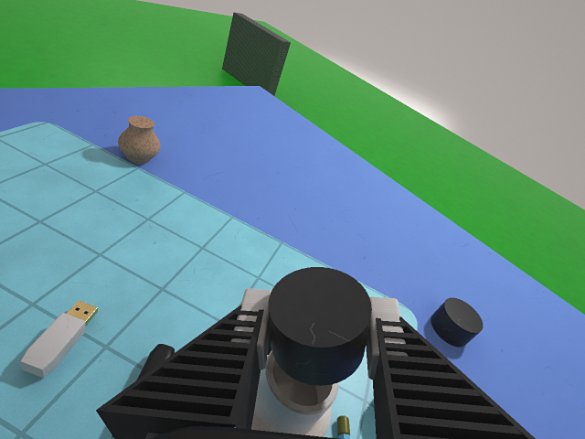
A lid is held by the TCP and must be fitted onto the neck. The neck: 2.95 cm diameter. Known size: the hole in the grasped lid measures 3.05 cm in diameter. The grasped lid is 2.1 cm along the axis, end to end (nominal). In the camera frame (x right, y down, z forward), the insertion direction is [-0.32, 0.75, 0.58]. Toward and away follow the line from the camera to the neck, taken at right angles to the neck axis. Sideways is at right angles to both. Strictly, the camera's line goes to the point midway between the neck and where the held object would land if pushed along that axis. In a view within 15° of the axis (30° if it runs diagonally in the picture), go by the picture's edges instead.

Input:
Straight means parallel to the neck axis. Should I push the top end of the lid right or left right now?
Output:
Right

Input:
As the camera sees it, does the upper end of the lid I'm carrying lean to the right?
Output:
No

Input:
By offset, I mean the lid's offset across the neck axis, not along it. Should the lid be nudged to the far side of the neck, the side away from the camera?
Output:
No
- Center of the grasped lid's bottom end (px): (317, 341)
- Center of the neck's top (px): (303, 373)
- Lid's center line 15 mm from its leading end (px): (318, 314)
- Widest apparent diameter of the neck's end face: 78 px
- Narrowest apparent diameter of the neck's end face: 64 px
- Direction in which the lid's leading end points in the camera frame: [0.01, 0.81, 0.58]
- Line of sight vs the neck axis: 35°
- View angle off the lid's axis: 36°
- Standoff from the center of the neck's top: 15.0 mm
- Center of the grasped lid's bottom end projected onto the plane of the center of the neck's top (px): (303, 362)
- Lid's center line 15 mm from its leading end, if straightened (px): (333, 317)
